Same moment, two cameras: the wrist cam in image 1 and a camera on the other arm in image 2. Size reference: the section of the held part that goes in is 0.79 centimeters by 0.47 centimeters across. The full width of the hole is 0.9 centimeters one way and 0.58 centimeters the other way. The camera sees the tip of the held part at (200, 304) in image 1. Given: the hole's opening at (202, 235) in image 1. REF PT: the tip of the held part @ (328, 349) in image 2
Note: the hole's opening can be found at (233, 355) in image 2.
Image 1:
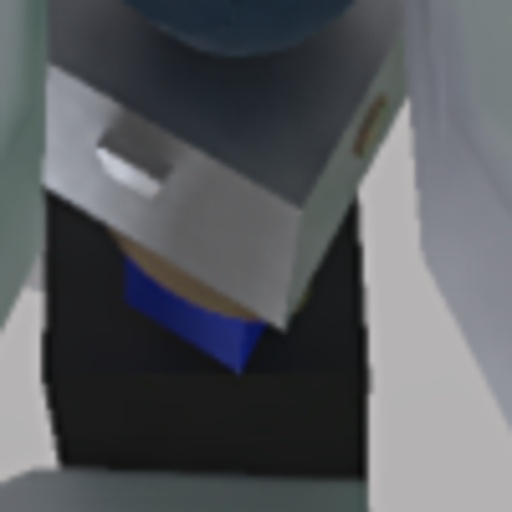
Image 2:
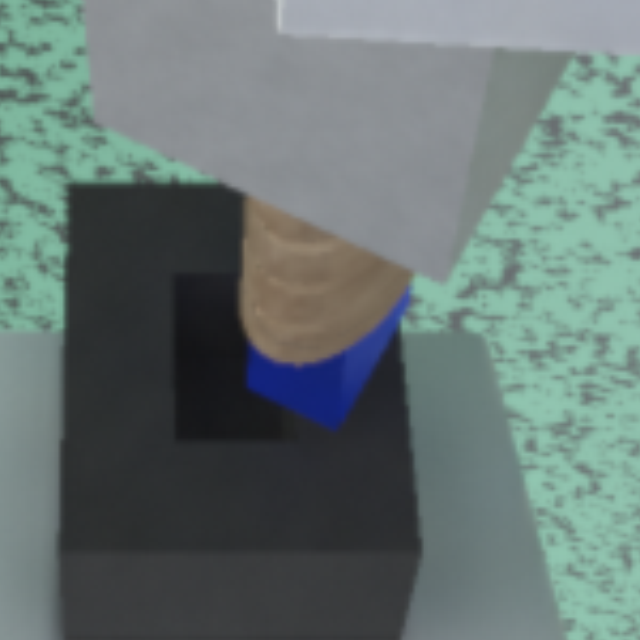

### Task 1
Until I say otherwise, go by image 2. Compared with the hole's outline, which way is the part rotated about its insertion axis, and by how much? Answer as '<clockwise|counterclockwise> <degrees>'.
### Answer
clockwise 30

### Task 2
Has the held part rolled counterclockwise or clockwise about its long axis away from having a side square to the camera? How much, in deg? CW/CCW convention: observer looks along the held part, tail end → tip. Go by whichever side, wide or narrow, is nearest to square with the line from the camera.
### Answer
Clockwise, 21°

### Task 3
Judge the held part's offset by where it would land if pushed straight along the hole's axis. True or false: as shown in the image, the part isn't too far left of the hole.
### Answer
True

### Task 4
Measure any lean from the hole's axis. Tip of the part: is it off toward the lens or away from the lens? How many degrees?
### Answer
Toward the lens, 4°

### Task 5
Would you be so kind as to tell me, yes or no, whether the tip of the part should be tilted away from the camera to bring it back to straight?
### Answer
Yes

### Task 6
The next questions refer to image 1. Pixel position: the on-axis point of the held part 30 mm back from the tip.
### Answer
(215, 55)

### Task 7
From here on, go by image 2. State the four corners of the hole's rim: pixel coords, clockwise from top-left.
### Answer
(171, 273), (288, 273), (298, 442), (174, 442)

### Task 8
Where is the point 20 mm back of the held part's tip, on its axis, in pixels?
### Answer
(357, 88)

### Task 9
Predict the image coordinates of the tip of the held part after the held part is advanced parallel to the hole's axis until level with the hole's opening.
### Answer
(327, 358)

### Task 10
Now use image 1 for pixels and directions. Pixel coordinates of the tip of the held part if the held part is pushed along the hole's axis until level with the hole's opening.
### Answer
(201, 310)
